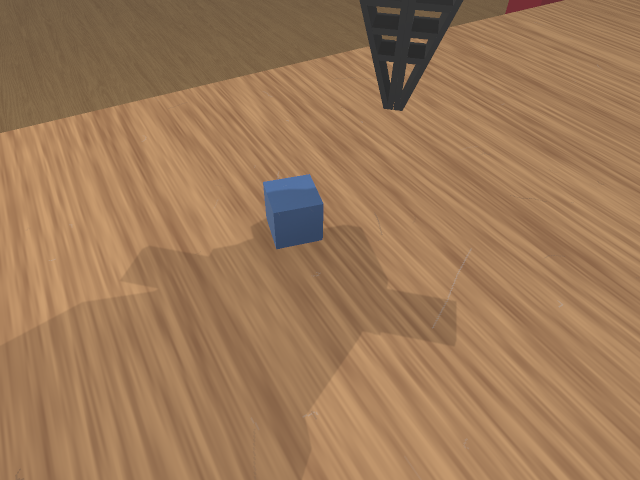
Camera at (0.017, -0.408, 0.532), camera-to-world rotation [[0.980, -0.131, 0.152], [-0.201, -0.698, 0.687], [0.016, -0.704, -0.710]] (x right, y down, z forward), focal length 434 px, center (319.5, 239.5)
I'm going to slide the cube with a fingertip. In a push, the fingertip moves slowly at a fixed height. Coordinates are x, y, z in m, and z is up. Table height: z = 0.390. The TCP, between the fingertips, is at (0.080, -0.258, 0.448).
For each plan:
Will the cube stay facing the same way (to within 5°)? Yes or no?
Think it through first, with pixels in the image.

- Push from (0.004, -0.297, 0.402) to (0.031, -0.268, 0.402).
Center of mass: (293, 211)
Path: (223, 281) to (281, 222)
The line of the push goes through the center of mass.
That leaves almost no lever to turn it.
Answer: Yes
